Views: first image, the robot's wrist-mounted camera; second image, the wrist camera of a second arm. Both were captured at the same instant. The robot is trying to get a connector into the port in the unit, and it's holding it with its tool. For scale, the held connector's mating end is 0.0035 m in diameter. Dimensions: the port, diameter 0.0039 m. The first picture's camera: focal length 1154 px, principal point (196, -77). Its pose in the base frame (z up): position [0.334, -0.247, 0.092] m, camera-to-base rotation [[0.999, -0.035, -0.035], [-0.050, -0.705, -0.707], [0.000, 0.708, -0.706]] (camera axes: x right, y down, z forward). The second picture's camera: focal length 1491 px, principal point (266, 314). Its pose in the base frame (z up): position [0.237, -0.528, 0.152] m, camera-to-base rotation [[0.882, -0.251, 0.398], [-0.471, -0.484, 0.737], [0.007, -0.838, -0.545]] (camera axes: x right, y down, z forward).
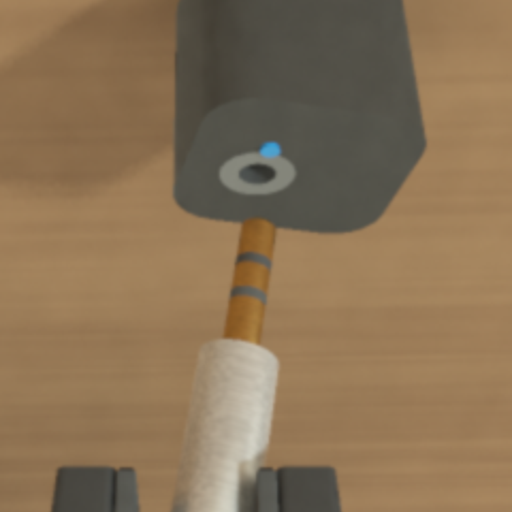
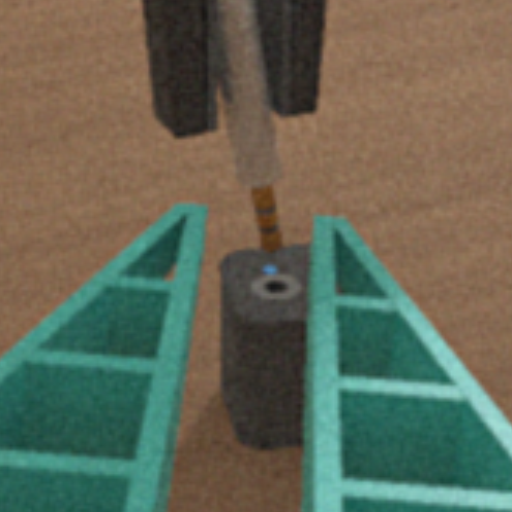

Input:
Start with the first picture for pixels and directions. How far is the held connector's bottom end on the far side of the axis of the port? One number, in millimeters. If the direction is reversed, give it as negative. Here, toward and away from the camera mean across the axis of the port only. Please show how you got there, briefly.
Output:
The first picture: leading end at (259, 223), port at (257, 173)
The second picture: leading end at (273, 248), port at (276, 287)
Let g be the gap along the axis, d the offset away from the first picture's camera, and s the offset to the right in the first picture
s ≈ 0.0 mm
In the first picture it looks 4.8 mm out along the axis: 0.84 g + 0.54 d = 4.8
In the second picture it looks 6.1 mm out along the axis: 0.85 g - 0.46 d + 0.26 s = 6.1
Solving: g = 6.5 mm, d = -1.2 mm
Answer: -1.2
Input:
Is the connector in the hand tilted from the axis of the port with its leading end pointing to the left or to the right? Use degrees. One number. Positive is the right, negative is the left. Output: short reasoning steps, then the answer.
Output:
Leading end at (259, 223)
20 mm back along its center line: (228, 424)
If it were straight, that would be at (268, 427)
The difference has a component of 40.0 px to the left
At about 11.44 px/mm, that's 40.0 / 11.44 = 3.5 mm
Its tail end leans asin(3.5 / 20) = 10° that way, so its leading end points to the right
Answer: 10
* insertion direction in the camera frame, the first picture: [0.00, -0.71, 0.71]
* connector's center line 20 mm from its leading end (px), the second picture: (253, 141)
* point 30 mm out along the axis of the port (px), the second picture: (278, 117)
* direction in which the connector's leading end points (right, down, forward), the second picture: [0.15, 0.78, 0.60]
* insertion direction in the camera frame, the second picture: [-0.01, 0.84, 0.55]
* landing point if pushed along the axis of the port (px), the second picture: (272, 283)
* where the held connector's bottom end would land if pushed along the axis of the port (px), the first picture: (257, 167)
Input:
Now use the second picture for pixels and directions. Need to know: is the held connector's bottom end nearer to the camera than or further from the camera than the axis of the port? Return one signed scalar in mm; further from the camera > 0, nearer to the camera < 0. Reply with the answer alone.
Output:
1.1
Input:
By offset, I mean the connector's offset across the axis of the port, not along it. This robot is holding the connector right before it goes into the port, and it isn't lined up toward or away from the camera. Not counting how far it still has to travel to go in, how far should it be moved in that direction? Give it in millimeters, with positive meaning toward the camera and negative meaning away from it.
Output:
+1.1 mm
